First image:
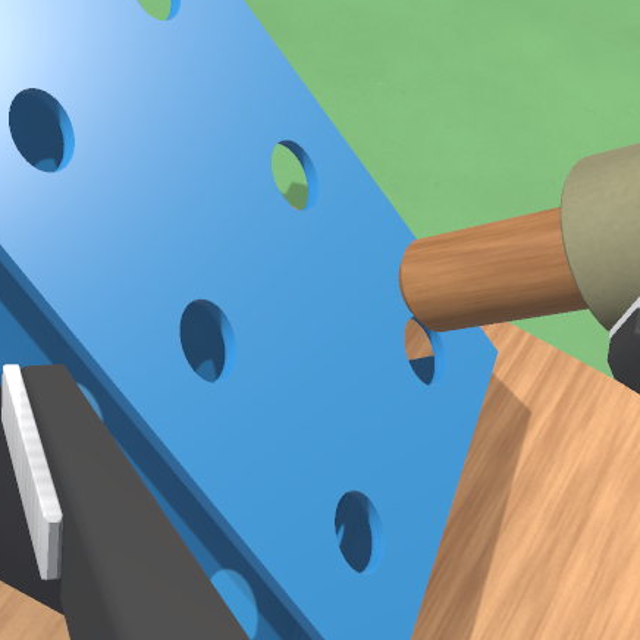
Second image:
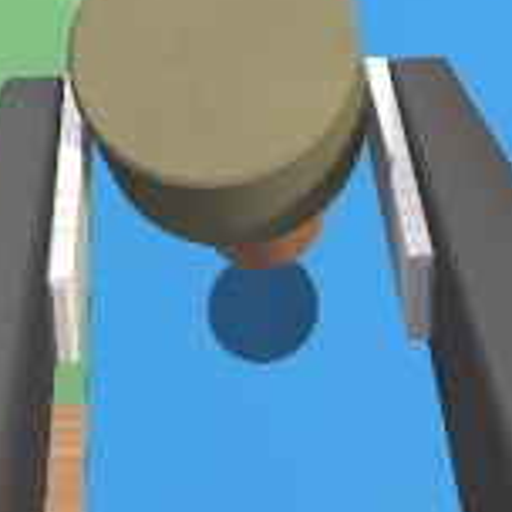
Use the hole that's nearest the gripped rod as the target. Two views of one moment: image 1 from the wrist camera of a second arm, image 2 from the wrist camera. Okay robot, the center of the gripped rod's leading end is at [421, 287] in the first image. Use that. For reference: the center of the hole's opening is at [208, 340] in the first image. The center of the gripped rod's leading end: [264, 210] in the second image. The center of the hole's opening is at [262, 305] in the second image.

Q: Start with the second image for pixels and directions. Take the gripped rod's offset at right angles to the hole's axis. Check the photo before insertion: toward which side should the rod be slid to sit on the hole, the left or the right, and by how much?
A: The left, 0.8 mm

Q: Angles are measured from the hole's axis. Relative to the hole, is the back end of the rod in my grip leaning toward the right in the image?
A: No

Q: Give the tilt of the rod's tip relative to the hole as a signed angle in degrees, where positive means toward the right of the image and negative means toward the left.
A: +5°

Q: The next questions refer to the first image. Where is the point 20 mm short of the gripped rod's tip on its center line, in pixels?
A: [551, 261]

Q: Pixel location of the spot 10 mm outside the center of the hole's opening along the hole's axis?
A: [256, 329]

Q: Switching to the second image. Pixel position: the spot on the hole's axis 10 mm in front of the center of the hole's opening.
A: [261, 284]

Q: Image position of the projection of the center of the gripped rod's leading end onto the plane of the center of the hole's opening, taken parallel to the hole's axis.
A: [269, 304]

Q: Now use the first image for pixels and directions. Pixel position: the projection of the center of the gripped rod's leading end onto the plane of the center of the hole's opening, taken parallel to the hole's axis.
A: [210, 336]
